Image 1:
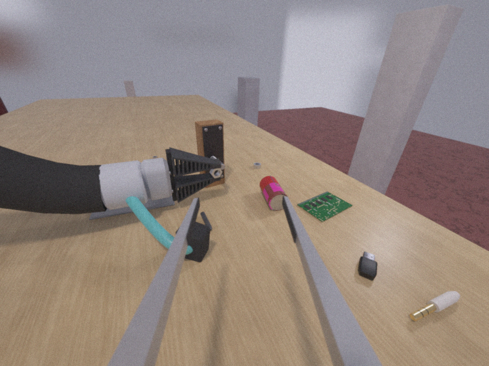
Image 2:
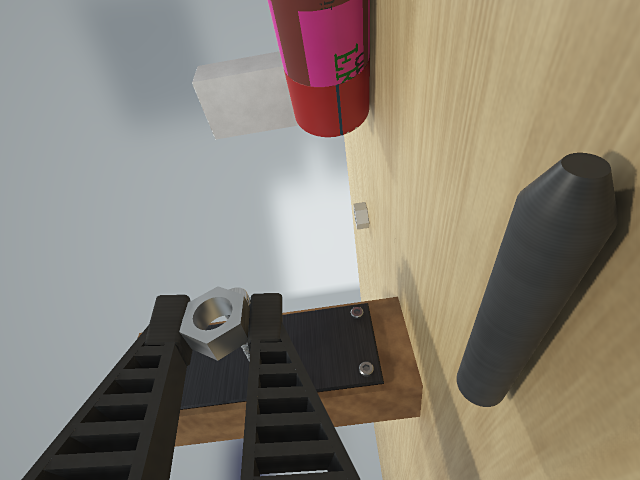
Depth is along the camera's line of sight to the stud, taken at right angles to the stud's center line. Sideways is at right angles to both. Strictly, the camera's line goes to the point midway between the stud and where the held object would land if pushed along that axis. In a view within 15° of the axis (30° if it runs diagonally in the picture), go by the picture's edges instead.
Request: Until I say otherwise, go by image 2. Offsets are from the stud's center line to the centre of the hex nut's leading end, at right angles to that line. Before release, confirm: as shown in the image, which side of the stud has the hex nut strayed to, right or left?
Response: Left
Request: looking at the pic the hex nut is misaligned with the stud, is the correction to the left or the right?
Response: to the right
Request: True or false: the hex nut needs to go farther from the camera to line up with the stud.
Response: True
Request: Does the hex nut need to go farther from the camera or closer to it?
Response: Farther from the camera, by 14.6 mm.
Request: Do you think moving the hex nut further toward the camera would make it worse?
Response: Yes
